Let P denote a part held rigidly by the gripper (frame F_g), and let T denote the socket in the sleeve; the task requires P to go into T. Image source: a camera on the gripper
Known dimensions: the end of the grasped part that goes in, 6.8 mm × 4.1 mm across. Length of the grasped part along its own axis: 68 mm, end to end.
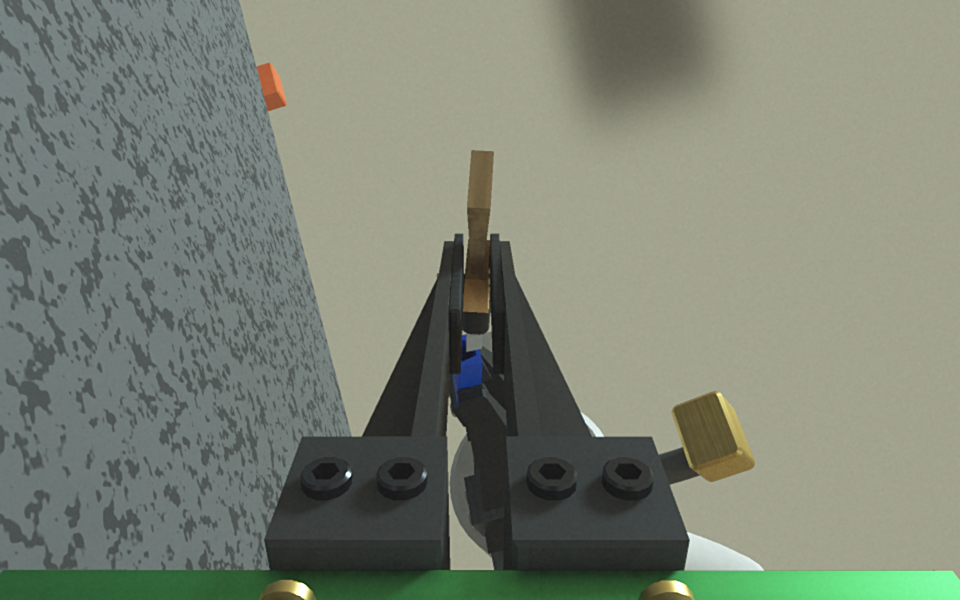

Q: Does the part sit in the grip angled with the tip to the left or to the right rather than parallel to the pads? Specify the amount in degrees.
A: Left, 1°
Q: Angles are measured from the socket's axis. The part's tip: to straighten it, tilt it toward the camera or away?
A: Toward, by 3°.
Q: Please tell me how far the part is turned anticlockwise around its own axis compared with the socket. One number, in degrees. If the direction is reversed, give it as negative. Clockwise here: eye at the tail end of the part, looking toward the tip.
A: -14
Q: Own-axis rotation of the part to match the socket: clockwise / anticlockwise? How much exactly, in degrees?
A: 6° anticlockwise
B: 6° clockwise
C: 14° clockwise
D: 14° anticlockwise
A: D
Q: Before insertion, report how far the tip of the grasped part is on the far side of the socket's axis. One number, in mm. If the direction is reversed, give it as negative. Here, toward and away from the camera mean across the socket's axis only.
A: -2
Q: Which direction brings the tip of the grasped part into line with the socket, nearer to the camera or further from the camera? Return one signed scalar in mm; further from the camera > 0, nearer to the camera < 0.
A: +2
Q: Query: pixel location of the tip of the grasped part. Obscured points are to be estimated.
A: [474, 341]
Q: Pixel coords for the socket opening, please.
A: [467, 349]
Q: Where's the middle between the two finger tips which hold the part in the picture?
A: [476, 260]
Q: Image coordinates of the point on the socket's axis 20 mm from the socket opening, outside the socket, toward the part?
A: [467, 312]
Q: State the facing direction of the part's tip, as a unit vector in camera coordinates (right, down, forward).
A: [-0.02, 0.49, 0.87]
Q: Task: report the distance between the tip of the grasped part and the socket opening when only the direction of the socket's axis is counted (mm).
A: 9 mm
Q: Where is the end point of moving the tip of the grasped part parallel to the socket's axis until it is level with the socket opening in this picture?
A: [474, 356]
